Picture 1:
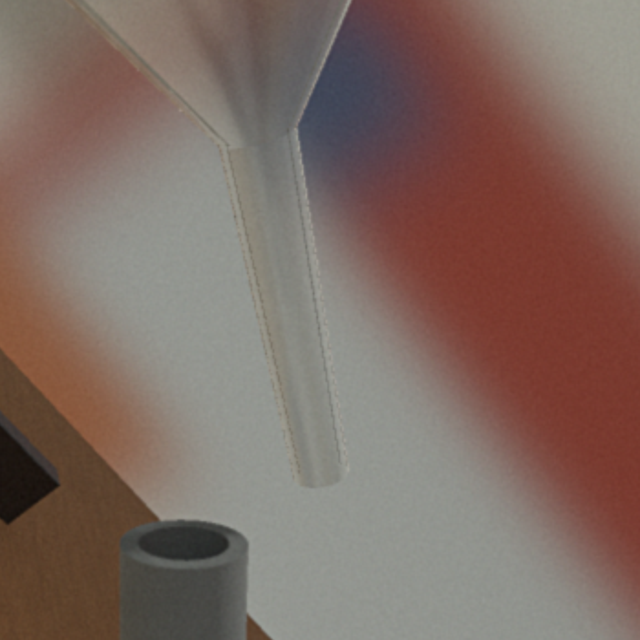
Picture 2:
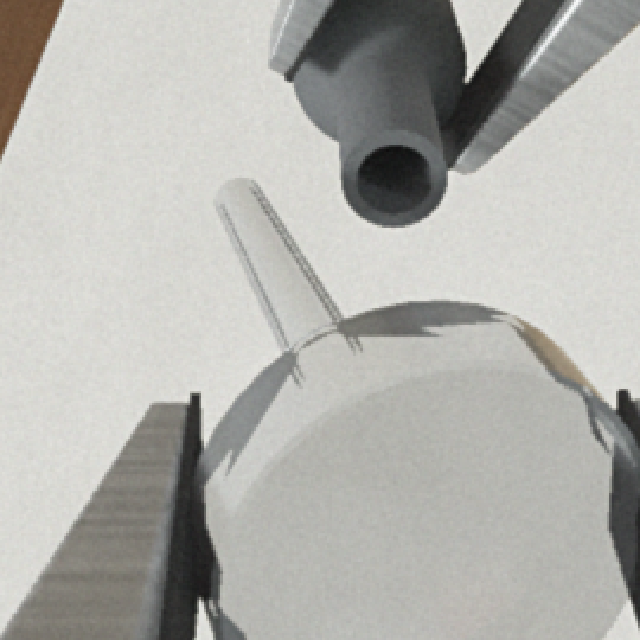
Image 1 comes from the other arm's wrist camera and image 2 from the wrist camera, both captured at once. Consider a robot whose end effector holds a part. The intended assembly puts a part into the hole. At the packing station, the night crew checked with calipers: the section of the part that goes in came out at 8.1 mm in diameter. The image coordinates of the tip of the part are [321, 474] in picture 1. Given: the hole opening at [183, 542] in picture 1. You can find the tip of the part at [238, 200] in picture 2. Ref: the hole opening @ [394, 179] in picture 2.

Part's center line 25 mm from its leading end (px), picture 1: [283, 274]
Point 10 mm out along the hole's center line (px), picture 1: [184, 456]
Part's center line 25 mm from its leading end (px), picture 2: [289, 291]
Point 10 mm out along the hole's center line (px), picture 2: [399, 212]
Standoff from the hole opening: 3.9 mm
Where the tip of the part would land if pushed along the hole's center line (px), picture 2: [239, 187]
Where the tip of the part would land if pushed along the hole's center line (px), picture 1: [319, 505]
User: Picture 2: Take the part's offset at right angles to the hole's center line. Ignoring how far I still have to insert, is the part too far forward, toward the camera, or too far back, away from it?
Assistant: It's too far back.
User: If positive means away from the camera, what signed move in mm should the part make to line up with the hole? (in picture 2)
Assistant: -0.7 mm
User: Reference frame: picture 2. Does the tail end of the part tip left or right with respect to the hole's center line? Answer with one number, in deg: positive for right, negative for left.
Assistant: 15.6
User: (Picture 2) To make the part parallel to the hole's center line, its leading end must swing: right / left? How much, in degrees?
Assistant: 15.6° right
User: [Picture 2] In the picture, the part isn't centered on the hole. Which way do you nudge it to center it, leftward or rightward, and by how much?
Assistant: Rightward, 20.3 mm
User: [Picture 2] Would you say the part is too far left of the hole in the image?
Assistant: Yes
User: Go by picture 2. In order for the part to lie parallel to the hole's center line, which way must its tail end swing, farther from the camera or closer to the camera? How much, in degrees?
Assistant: 0.9° closer
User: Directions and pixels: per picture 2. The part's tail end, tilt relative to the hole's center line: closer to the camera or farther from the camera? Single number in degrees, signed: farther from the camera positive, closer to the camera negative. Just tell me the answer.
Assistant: 0.9
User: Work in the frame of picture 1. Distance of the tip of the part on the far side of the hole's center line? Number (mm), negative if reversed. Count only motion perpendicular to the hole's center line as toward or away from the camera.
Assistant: 13.6
